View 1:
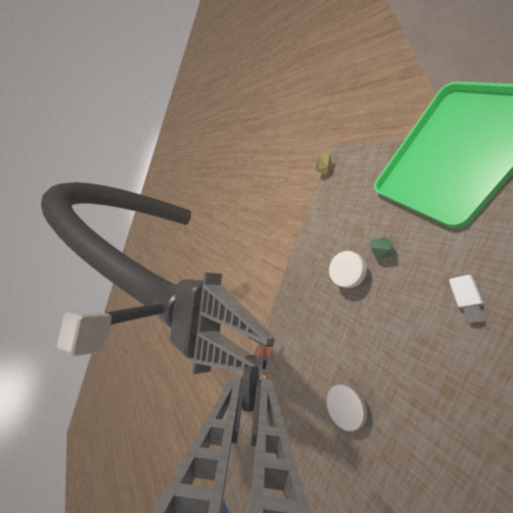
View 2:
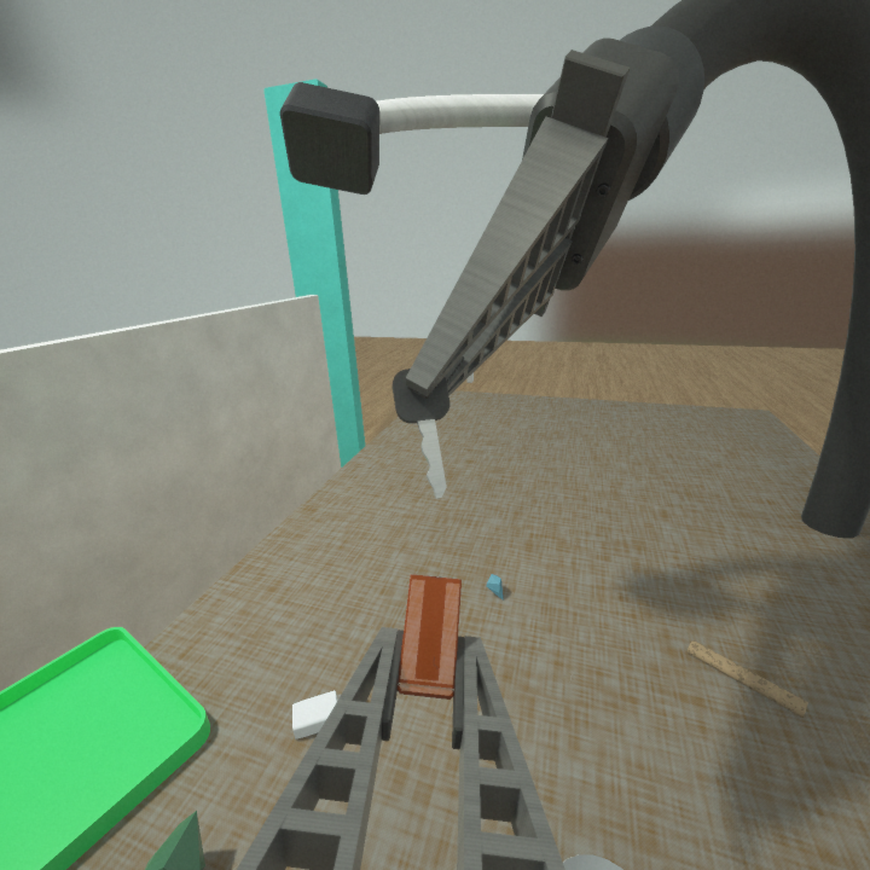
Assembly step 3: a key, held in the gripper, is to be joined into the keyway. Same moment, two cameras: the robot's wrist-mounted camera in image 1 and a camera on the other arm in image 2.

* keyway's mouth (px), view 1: [264, 364]
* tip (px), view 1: [267, 378]
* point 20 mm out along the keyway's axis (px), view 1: [264, 376]
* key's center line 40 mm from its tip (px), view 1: [248, 388]
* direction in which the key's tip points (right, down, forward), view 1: [0.25, 0.32, 0.91]
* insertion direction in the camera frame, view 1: [0.03, 0.04, 1.00]
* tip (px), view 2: [438, 498]
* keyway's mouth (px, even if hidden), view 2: [435, 579]
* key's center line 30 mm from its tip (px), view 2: [423, 411]
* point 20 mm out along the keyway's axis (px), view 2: [441, 514]
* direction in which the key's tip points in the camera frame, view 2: [0.17, 0.97, -0.18]
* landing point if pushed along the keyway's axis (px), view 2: [430, 579]
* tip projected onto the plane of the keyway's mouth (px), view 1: [266, 362]
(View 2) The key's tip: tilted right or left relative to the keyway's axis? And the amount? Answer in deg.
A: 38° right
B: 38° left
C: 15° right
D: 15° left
C
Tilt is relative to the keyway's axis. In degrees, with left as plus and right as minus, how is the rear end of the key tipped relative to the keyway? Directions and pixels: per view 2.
+15°
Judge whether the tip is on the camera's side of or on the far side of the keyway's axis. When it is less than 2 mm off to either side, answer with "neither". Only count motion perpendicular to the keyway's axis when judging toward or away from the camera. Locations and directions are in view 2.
neither
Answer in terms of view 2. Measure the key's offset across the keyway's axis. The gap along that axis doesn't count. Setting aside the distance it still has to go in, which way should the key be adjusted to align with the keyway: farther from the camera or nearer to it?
Nearer
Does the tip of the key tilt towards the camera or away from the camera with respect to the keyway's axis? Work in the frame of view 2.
away
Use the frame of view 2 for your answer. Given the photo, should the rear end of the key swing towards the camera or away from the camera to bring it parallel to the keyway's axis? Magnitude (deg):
away, 15°
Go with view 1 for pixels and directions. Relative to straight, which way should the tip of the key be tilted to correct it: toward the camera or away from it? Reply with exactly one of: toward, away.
toward
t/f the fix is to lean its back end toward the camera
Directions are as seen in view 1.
false
